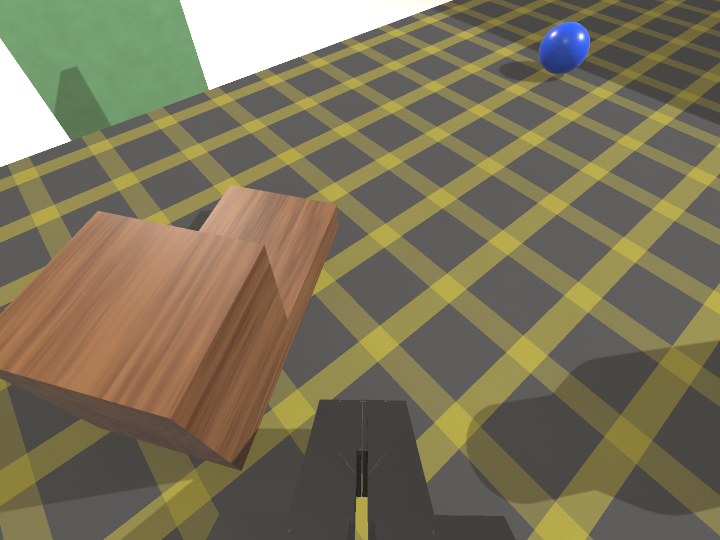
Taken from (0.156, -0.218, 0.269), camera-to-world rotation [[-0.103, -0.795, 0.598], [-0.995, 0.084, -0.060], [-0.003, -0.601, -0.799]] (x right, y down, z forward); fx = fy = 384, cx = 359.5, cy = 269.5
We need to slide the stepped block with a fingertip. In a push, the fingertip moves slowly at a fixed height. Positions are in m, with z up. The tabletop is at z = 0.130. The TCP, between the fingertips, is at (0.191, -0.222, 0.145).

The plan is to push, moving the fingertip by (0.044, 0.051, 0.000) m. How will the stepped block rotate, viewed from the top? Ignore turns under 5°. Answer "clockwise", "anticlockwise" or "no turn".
anticlockwise

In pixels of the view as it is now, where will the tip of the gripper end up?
(212, 311)

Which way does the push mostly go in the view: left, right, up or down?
left

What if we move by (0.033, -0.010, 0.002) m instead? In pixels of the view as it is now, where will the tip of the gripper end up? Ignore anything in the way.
(379, 321)
